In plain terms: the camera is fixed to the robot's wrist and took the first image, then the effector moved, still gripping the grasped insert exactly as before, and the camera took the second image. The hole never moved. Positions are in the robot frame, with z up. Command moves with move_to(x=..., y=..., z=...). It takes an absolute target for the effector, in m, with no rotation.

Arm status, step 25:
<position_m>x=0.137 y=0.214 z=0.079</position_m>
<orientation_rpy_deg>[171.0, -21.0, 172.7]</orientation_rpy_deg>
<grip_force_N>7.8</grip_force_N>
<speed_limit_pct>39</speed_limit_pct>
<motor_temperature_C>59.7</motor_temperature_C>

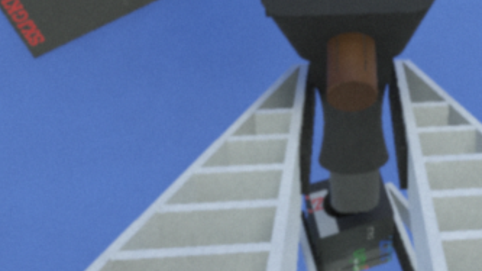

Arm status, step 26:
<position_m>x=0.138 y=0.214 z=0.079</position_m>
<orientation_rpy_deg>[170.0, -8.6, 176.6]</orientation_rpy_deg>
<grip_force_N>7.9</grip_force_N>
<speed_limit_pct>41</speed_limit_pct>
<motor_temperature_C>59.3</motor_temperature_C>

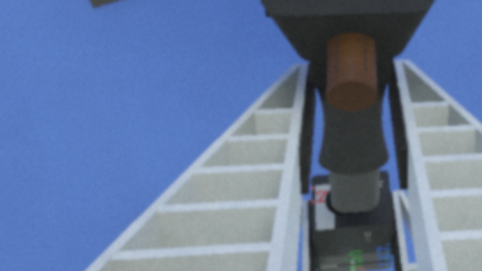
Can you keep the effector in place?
move_to(x=0.138, y=0.214, z=0.079)
